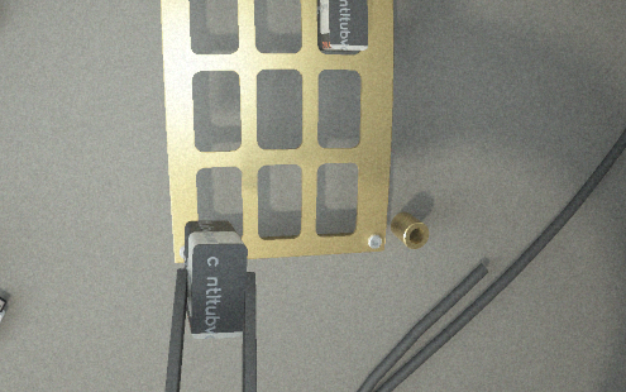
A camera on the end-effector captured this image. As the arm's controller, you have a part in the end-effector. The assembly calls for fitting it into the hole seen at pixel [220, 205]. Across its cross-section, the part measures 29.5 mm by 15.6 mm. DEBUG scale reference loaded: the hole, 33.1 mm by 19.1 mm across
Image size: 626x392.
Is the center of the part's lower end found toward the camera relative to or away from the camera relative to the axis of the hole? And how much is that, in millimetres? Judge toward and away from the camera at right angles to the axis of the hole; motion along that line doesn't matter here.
away, 5.9 mm
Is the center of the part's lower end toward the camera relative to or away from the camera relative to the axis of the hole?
away
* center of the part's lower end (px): (207,263)
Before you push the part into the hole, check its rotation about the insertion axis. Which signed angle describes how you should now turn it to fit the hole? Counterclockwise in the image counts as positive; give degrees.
+4°
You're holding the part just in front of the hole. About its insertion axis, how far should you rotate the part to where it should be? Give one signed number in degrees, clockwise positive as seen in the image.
-4°
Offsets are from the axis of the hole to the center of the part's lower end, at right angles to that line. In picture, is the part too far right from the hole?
No
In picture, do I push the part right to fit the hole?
Yes
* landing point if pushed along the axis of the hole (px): (202,222)
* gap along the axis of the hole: 44.2 mm
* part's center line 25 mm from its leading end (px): (218,292)
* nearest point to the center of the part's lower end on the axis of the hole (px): (229,242)
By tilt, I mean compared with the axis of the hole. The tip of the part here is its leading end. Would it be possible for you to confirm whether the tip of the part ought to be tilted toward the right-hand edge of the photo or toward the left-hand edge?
It ought to be tilted toward the right-hand edge.
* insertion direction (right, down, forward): [-0.07, -0.35, 0.94]
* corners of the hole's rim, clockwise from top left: (195,168), (242,165), (243,241), (199,243)
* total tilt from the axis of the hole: 6°
